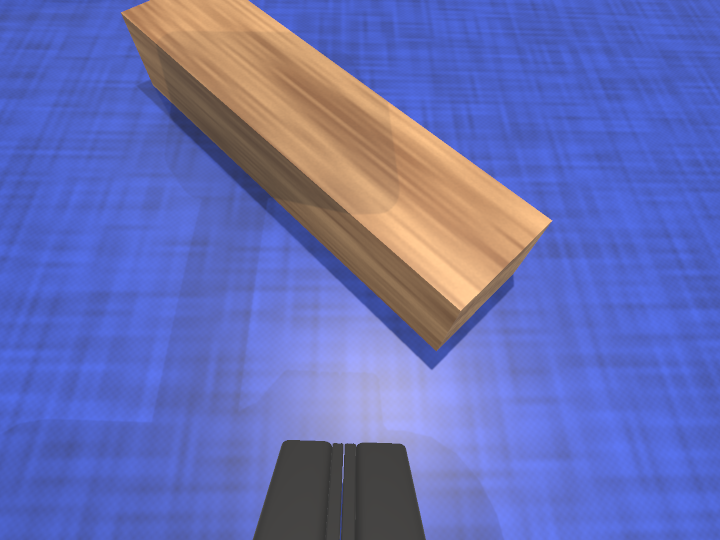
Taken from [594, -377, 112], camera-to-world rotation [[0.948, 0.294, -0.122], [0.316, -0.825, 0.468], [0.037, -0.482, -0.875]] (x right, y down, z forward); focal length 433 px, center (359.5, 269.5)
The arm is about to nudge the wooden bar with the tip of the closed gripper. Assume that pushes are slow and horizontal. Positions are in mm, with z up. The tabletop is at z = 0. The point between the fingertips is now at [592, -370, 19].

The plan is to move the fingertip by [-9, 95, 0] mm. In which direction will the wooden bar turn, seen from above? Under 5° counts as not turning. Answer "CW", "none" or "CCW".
CCW

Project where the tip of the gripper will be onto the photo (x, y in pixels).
[419, 129]

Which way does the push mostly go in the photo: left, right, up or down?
up

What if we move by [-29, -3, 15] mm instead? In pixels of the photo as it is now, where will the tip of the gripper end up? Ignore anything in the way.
[178, 419]

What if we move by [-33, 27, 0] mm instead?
[247, 299]

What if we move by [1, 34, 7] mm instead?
[399, 305]

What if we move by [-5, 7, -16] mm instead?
[332, 434]

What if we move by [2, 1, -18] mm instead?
[354, 473]
